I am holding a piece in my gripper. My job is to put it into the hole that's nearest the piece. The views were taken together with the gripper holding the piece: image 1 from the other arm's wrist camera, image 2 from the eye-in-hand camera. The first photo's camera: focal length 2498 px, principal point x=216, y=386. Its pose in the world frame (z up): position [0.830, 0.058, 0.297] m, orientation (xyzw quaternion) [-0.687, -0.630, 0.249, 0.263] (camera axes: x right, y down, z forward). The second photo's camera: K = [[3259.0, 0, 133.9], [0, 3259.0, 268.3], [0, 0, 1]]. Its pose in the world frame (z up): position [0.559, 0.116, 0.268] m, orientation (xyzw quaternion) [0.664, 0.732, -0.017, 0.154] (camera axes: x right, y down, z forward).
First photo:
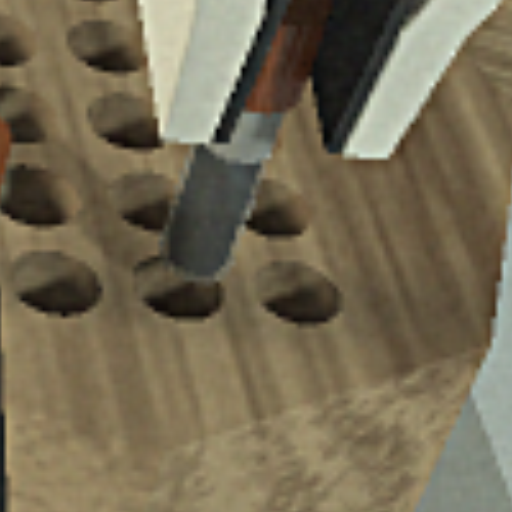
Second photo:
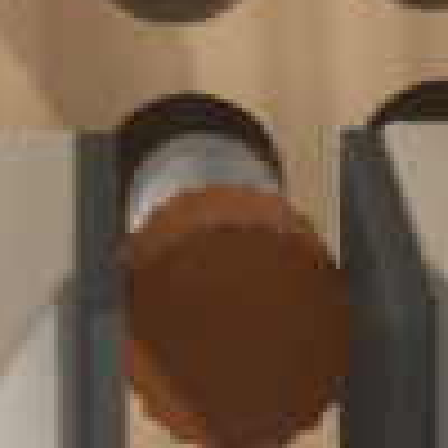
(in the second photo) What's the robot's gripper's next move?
It's lined up and straight, so slide it straight in.
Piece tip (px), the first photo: x=193, y=260
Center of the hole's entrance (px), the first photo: x=177, y=287
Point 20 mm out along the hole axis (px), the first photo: x=215, y=174
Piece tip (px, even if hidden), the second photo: x=203, y=207
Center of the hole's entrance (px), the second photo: x=190, y=186
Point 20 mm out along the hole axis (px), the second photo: x=202, y=235
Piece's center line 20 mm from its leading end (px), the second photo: x=217, y=260
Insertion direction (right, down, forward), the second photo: [-0.02, -0.17, 0.99]
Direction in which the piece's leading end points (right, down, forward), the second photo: [-0.02, -0.17, 0.98]
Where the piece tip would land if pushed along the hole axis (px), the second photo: x=199, y=194
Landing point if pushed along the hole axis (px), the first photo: x=183, y=290
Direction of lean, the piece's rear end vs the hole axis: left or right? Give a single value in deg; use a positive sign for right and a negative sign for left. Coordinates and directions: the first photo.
0
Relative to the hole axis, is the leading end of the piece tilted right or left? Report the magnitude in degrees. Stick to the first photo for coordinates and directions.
0°
